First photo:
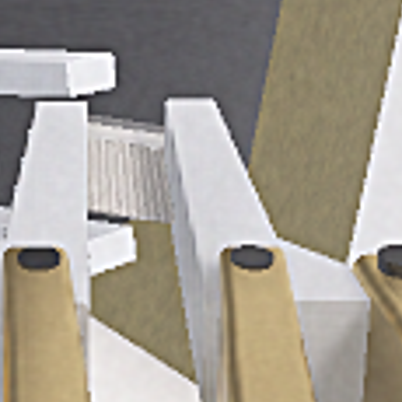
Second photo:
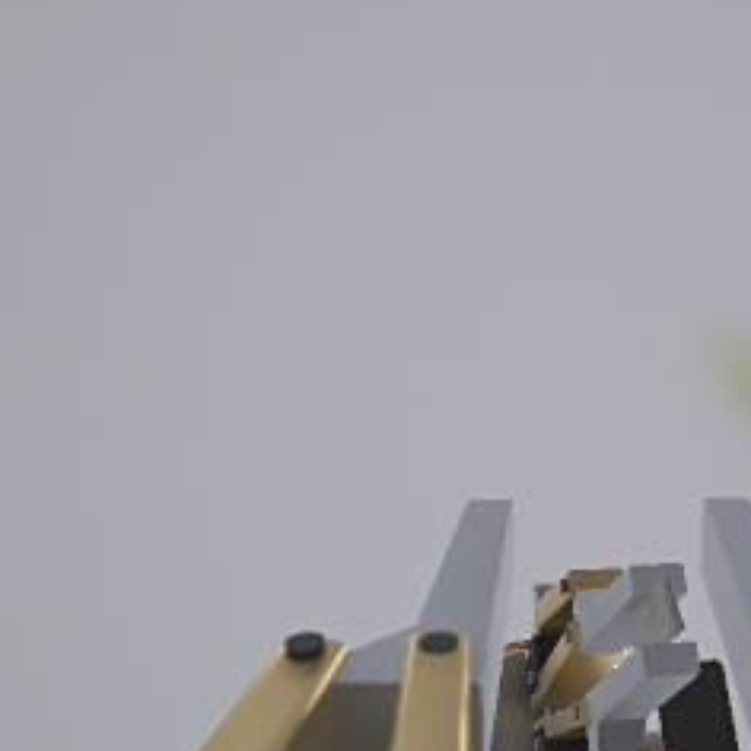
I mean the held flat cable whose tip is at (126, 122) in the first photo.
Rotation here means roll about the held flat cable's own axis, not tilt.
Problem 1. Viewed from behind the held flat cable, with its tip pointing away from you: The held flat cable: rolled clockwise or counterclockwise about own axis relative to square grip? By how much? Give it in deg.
10 degrees clockwise
